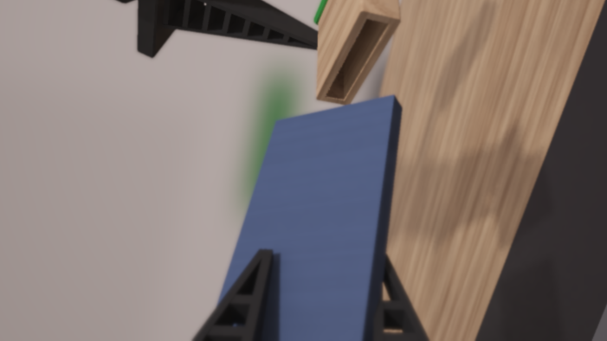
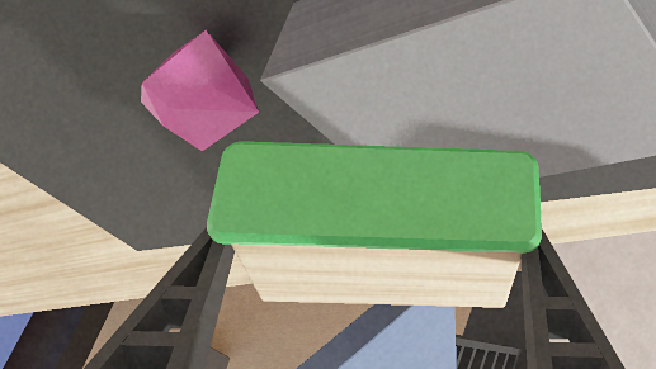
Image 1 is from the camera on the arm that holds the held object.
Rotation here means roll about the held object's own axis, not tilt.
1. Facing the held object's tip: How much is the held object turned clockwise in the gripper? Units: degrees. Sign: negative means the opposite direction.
28
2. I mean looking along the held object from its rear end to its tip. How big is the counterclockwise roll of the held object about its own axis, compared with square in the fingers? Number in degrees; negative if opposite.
28
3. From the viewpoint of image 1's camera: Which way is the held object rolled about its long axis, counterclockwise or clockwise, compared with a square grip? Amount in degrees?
Counterclockwise, 28 degrees
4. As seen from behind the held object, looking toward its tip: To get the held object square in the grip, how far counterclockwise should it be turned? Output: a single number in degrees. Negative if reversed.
-28
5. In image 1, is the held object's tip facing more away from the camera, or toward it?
Away
